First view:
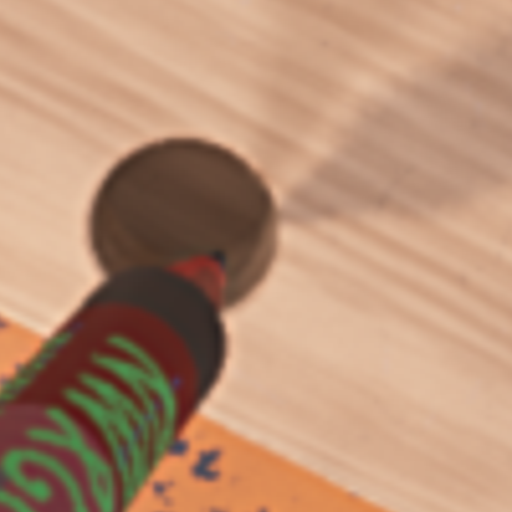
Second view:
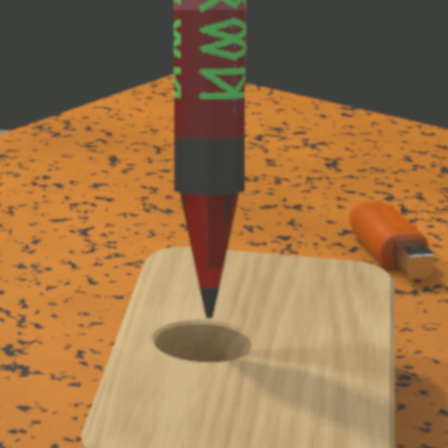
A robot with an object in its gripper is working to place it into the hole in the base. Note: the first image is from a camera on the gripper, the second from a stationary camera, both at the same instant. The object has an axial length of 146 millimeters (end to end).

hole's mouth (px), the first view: (184, 231)
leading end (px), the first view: (219, 258)
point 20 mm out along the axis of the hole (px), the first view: (179, 293)
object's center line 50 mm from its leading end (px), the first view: (88, 419)
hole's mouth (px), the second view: (203, 340)
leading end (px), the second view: (209, 317)
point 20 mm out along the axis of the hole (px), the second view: (208, 256)
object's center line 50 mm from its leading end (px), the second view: (209, 88)
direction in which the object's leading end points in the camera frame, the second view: [0.00, 0.99, 0.10]
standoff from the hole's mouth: 7.2 mm
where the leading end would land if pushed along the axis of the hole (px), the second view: (207, 348)
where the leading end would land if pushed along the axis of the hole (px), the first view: (219, 237)
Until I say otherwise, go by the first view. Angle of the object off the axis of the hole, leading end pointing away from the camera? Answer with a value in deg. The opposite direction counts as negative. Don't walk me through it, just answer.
1
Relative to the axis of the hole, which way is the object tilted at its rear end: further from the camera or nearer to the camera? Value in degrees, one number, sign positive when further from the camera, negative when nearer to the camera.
-1
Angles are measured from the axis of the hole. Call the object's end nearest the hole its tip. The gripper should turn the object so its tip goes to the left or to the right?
So the tip goes to the left.
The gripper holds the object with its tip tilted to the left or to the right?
The tip is tilted to the right.
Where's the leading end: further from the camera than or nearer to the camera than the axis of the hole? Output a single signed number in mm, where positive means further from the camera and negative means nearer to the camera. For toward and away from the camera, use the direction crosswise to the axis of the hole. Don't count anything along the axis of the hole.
0.4
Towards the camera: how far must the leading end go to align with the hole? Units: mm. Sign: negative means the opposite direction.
0.4
